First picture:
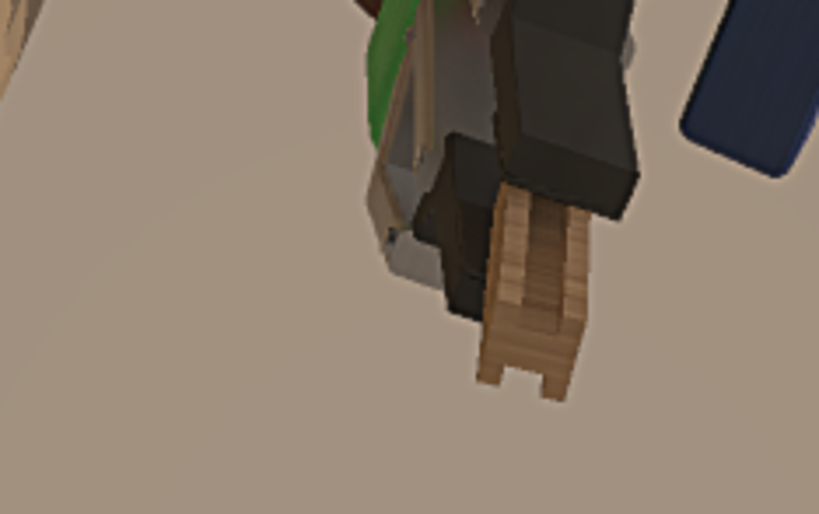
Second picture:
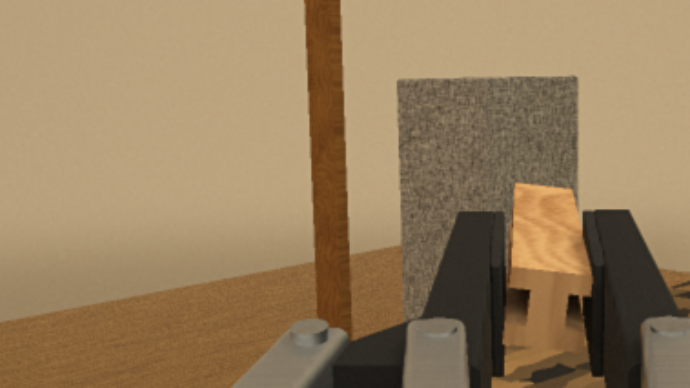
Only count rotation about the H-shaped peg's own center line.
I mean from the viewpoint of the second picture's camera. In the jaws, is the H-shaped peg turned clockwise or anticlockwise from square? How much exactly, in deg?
clockwise, 7 degrees

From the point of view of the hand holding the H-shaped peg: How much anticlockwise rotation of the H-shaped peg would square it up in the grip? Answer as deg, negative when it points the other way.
7

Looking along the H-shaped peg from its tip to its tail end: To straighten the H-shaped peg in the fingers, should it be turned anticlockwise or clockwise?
clockwise
